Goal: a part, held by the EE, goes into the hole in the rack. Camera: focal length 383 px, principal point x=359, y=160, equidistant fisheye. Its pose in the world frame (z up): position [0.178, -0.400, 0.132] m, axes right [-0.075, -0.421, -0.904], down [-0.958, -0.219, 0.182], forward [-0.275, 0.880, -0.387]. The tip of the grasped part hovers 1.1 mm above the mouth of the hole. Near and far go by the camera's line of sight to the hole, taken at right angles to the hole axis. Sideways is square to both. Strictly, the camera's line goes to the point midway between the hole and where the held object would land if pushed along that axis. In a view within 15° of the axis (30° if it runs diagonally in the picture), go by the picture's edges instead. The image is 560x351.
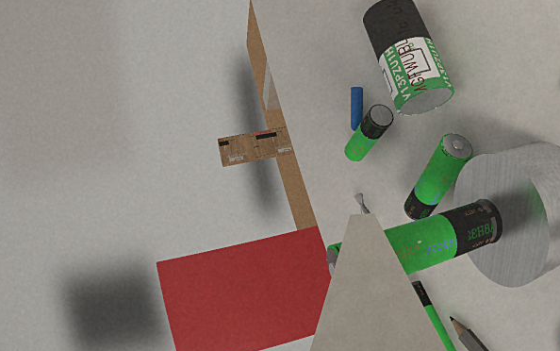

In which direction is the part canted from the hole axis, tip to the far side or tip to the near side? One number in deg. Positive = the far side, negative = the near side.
0.0
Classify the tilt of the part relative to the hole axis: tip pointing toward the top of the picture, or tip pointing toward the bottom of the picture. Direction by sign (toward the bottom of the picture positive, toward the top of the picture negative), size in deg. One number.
0.0
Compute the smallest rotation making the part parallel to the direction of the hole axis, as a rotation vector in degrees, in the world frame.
[0, 0, 0]
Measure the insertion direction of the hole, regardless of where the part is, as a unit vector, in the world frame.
[0.00, 0.00, -1.00]
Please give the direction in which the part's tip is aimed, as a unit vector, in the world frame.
[0.00, 0.00, -1.00]
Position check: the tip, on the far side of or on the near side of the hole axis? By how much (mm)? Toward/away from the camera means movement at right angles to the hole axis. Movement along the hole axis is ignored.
1.5 mm to the far side
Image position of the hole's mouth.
x=486, y=221
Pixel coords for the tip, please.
x=482, y=222
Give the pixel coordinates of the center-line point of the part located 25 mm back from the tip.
x=433, y=240
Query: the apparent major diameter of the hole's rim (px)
46
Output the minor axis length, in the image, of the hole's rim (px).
29
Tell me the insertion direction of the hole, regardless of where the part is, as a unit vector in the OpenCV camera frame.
[0.90, -0.18, 0.39]
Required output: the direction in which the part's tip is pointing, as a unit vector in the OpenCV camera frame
[0.90, -0.18, 0.39]
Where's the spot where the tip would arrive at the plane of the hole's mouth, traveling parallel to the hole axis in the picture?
x=484, y=221
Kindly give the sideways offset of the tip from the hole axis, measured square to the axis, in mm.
1.5
